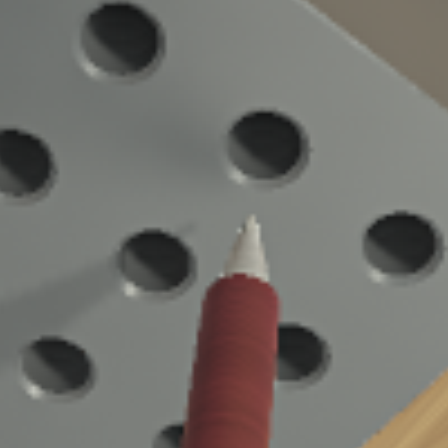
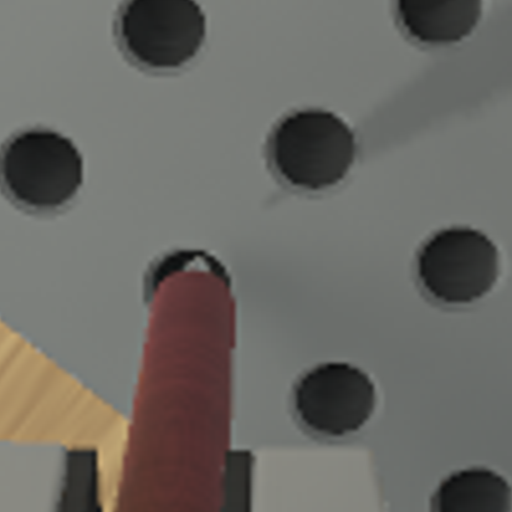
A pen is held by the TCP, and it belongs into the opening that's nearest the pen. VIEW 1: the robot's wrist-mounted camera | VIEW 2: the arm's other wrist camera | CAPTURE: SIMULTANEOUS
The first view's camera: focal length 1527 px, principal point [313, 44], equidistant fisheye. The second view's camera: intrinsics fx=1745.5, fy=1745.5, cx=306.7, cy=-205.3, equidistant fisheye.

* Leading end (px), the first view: [251, 218]
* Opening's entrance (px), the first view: [263, 149]
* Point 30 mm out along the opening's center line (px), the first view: [255, 287]
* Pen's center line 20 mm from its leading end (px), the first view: [239, 319]
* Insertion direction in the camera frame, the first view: [0.00, -0.42, 0.91]
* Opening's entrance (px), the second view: [190, 290]
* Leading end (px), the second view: [198, 259]
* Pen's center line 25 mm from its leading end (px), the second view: [190, 333]
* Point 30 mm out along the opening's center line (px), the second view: [171, 392]
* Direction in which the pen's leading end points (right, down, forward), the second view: [-0.03, -0.03, 1.00]
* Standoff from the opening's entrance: 6.2 mm
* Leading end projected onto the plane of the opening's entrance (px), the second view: [202, 242]
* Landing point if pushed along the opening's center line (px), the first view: [253, 192]
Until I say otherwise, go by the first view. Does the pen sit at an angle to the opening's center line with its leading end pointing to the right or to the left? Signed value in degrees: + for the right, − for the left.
1
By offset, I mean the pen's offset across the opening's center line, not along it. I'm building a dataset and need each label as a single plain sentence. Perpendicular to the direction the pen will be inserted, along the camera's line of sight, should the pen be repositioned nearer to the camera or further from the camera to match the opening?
It should be repositioned nearer to the camera.
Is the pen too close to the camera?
No.
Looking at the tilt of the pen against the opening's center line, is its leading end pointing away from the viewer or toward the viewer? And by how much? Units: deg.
2° toward
